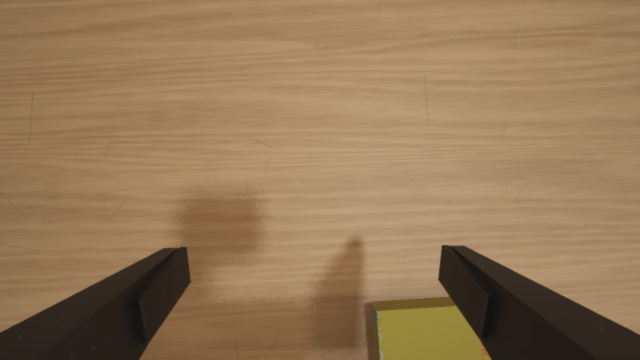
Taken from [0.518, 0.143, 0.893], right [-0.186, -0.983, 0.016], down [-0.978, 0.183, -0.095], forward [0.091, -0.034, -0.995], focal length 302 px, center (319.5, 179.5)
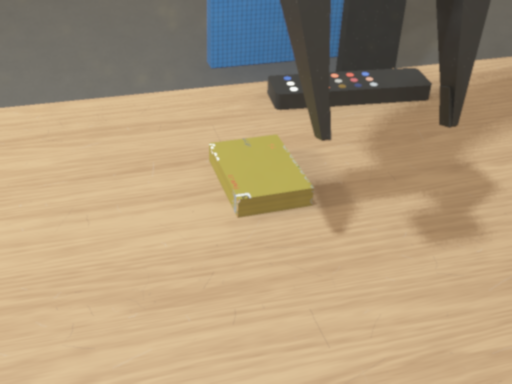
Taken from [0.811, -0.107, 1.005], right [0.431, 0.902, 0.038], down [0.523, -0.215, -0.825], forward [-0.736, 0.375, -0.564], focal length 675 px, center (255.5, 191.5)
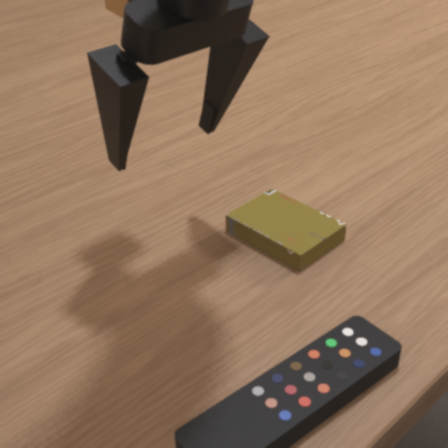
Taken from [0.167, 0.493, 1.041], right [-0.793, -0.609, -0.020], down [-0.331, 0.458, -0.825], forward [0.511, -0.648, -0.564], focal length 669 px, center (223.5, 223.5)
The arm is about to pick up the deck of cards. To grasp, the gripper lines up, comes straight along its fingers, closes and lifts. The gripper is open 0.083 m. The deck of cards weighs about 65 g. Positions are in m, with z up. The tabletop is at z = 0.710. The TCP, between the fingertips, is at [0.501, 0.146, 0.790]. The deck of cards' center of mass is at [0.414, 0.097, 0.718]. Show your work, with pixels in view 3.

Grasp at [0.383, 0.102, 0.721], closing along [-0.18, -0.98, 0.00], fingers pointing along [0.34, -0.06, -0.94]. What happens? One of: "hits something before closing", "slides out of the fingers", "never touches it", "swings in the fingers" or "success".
Open fingertips: [278, 261] and [346, 220]
Their height above the table: 0.011 m
Way in: clear.
The fingers overlap it by 0.008 m from their tips.
Width at the pads: 0.059 m
Once gripped, the pads press on it head-on.
Weight: about 65 g
Center of mass: [284, 227]
The pads can hold that.
Answer: success
